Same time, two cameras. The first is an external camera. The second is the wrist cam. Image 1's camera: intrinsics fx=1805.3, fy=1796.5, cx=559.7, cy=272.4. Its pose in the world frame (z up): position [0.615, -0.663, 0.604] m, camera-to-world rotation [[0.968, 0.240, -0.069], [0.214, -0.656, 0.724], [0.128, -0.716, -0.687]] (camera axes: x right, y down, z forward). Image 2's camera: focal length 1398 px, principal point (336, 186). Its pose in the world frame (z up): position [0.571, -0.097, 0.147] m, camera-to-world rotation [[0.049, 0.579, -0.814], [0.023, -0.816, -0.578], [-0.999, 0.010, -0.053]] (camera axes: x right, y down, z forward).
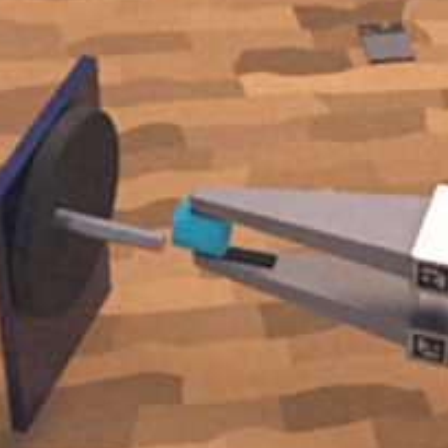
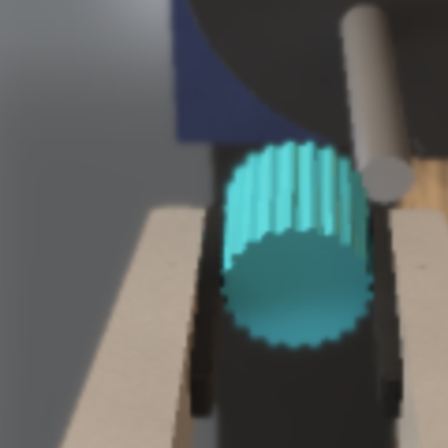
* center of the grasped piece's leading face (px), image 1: (179, 223)
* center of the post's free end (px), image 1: (162, 244)
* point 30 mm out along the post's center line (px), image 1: (239, 263)
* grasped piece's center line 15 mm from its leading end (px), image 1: (218, 231)
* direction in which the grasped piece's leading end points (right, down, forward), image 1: [-0.98, -0.20, 0.07]
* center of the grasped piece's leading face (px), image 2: (297, 200)
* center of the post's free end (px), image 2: (386, 179)
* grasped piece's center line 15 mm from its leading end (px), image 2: (297, 273)
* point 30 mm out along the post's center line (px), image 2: (406, 332)
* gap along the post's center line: 6.1 mm
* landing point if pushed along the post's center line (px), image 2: (296, 173)
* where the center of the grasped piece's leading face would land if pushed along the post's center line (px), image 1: (163, 219)
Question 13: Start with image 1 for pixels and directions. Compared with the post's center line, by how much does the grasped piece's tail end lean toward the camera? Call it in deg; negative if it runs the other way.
0
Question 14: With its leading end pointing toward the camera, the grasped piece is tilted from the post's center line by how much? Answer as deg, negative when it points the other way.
0
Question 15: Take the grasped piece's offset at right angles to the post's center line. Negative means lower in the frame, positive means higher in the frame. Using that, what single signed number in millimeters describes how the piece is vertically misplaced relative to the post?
+9.1 mm
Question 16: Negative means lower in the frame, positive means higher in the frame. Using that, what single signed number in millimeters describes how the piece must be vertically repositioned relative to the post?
-9.1 mm
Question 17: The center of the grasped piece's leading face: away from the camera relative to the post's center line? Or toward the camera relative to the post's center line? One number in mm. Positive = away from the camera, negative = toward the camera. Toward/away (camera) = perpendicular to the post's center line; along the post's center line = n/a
-7.5
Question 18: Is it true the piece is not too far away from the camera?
Yes
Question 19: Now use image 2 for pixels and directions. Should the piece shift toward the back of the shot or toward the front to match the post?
Toward the back
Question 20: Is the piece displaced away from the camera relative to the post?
No
